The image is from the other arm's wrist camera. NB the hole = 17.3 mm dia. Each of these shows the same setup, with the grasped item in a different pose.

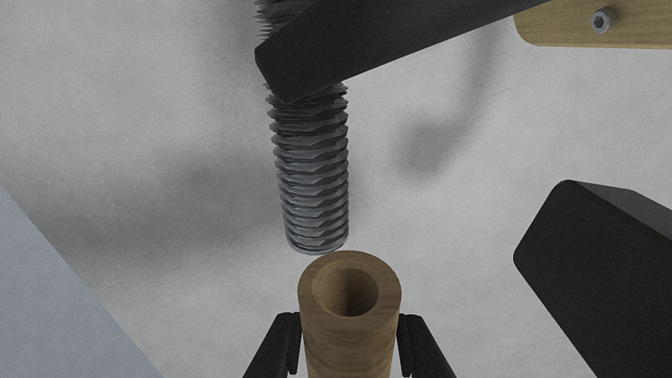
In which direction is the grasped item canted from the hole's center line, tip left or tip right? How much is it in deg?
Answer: 0.5° right
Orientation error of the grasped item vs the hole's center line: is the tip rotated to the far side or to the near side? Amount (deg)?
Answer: 0.0°
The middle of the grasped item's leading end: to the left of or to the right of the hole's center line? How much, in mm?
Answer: 8.0 mm left
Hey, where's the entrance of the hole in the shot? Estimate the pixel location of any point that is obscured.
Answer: [349, 285]

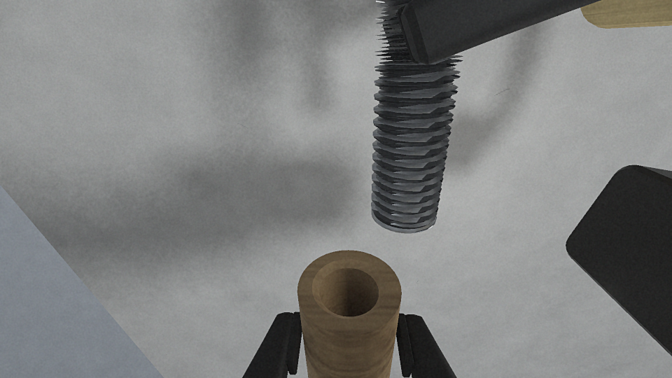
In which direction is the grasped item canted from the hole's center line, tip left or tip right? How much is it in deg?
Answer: 1.5° right
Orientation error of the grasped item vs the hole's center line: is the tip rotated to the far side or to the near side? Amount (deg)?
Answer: 0.0°
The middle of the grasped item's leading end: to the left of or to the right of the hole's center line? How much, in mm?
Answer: 12.8 mm right
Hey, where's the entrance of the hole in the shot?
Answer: [349, 285]
